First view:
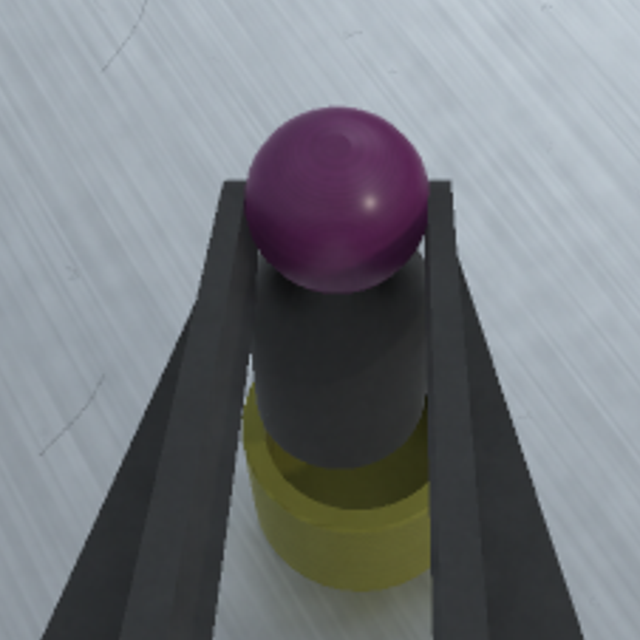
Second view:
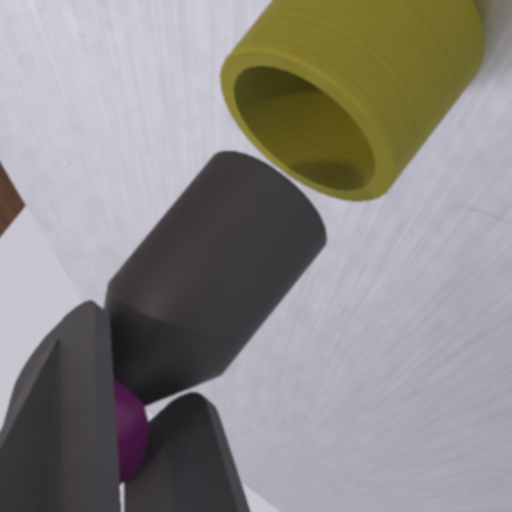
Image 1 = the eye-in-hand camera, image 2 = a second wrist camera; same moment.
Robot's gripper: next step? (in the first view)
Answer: Shift the gripped figure 2.1 mm right and 1.7 mm to the far side. Then guide it straight in.

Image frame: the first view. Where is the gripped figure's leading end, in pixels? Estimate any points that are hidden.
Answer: (341, 392)

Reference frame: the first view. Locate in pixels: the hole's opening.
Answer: (359, 420)

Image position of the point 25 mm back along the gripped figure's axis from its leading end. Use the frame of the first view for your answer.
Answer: (339, 289)

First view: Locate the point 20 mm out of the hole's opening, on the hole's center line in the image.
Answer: (355, 347)

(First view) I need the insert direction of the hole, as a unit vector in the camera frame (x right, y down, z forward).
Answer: [-0.01, 0.56, 0.83]

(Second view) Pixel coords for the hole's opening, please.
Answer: (301, 132)

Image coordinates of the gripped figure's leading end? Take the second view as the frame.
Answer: (269, 201)

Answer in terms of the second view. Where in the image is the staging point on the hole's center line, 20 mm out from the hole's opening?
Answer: (219, 236)

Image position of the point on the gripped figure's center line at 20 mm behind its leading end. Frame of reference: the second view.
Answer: (183, 306)

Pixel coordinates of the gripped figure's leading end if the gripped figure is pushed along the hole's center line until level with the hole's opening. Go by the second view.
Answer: (317, 139)

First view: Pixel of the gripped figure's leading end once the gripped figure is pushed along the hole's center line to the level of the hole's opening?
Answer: (343, 433)
